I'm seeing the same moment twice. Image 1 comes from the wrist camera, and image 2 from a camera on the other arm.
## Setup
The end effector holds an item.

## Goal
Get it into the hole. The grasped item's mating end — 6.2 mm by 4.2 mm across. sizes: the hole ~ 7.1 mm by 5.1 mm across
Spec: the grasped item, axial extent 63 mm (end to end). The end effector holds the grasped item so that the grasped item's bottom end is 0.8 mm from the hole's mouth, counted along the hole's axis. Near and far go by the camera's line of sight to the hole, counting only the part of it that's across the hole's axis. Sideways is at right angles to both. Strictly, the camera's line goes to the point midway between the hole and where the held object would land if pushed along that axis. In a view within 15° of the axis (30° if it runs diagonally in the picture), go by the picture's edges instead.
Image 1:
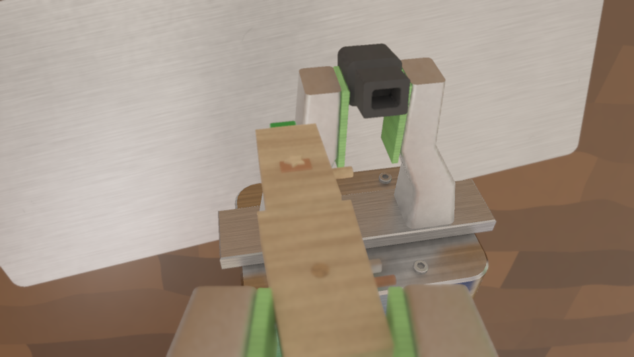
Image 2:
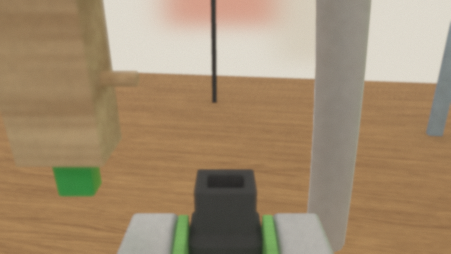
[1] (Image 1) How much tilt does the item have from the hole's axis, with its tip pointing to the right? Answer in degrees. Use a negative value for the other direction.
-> 1.2
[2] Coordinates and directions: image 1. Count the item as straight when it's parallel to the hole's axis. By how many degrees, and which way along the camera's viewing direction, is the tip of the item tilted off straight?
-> 2.6° toward the camera
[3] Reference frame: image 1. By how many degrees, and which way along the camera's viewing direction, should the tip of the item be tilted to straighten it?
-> 2.6° away from the camera
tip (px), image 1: x=282, y=129
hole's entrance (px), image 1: x=386, y=99
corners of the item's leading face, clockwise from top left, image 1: x=269, y=122, x=295, y=120, x=296, y=135, x=270, y=138
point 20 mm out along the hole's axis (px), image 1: x=415, y=138
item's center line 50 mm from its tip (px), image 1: x=321, y=292
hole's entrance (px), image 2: x=225, y=180
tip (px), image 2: x=81, y=189
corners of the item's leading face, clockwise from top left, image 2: x=68, y=183, x=102, y=183, x=94, y=196, x=57, y=196
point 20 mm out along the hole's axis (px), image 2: x=225, y=76
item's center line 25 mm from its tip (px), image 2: x=52, y=45
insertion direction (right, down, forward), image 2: [0.00, 0.94, 0.35]
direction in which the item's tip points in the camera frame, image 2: [0.00, 0.92, 0.39]
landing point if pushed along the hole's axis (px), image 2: x=81, y=193
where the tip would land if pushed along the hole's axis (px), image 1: x=282, y=127
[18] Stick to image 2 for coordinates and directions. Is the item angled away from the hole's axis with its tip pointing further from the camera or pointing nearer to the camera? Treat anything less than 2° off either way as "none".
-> further
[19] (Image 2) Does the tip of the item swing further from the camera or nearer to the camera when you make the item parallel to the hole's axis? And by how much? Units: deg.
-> nearer, 2.7°
